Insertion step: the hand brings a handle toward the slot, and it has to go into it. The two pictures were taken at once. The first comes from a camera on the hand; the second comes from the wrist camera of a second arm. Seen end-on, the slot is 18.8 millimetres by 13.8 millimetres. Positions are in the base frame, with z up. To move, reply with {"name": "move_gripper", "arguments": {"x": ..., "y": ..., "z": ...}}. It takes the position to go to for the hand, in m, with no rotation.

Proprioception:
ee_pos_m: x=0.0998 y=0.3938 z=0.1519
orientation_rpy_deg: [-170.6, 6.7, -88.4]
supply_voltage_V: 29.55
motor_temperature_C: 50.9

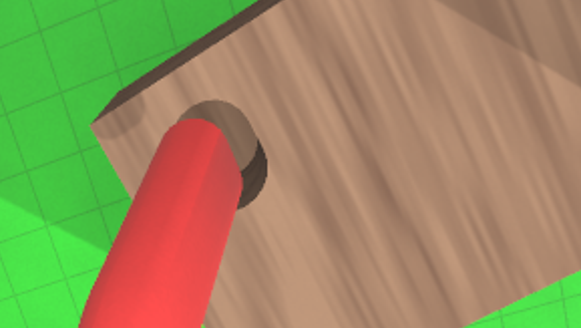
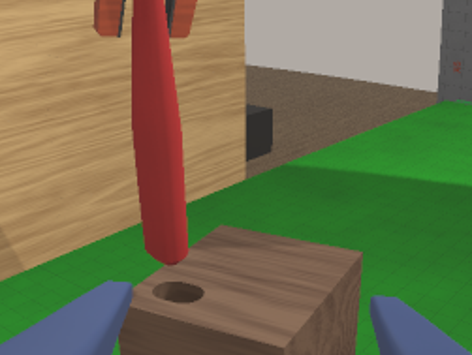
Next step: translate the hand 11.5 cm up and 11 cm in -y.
{"name": "move_gripper", "arguments": {"x": 0.0998, "y": 0.2838, "z": 0.2669}}
